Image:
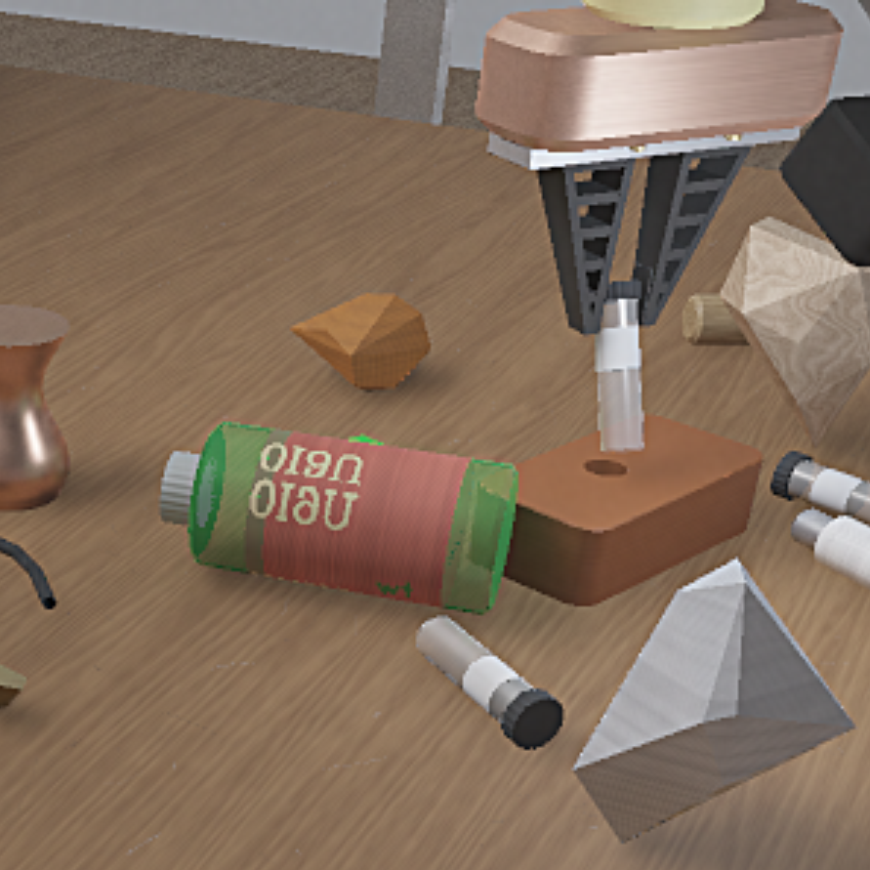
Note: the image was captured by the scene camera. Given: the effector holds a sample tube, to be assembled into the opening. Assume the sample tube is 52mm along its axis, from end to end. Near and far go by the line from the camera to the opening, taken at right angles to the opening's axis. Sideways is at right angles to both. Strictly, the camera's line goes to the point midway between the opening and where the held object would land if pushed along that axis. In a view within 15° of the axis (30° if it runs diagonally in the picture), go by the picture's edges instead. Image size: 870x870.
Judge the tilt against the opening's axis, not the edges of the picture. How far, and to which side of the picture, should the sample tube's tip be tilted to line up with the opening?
13° to the left
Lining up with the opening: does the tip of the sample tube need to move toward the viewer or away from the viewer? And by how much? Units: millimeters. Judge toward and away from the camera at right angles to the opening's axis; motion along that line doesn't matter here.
Can't tell exactly from this view: somewhere between 1.0 mm toward and 10.0 mm away. I'd look again from closer, or from another side.
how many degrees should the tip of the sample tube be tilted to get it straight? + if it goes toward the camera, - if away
-23°
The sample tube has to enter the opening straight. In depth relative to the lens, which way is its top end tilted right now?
Away from the lens
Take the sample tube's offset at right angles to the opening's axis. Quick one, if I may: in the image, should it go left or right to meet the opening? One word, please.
left
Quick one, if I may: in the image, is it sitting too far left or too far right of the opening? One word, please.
right
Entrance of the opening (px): x=605, y=468
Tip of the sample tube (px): x=622, y=452
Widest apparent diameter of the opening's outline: 44 px
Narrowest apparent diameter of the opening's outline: 16 px
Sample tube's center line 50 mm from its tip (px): x=614, y=290
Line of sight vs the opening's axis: 68°
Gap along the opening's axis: 7.9 mm
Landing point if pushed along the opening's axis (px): x=617, y=475
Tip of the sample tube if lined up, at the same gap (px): x=609, y=445
